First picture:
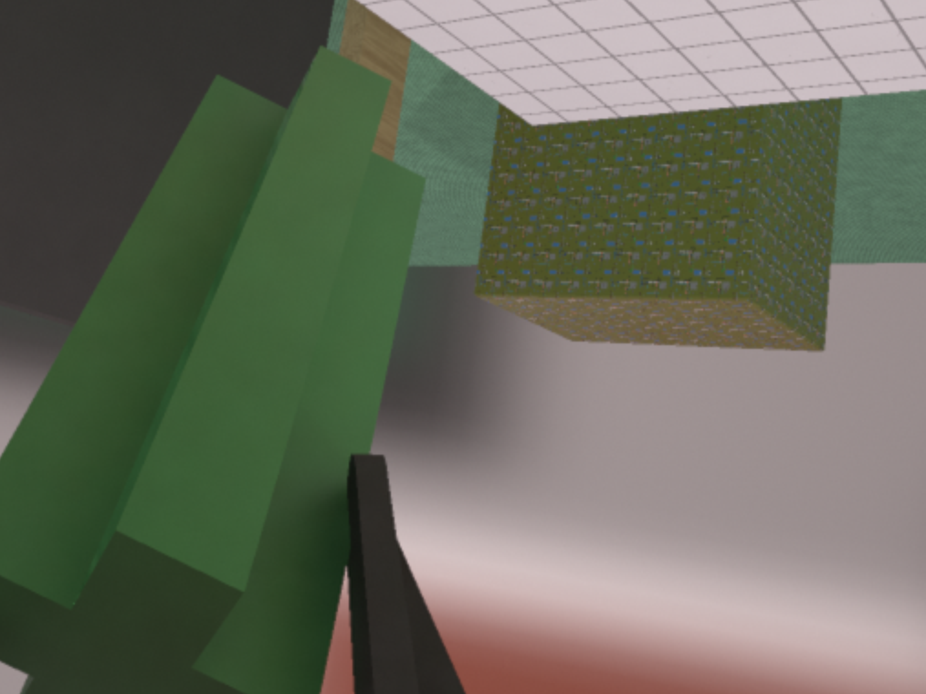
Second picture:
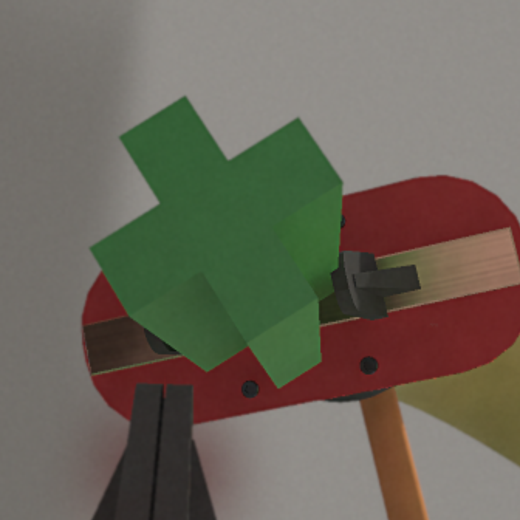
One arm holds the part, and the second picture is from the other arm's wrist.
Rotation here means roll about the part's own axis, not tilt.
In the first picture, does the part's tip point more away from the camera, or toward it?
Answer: Away

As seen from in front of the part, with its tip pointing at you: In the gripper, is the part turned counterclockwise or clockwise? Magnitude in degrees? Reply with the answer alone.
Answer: 21.7° counterclockwise

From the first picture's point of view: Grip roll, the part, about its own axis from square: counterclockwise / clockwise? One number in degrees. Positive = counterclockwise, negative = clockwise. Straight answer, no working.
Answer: -21.7
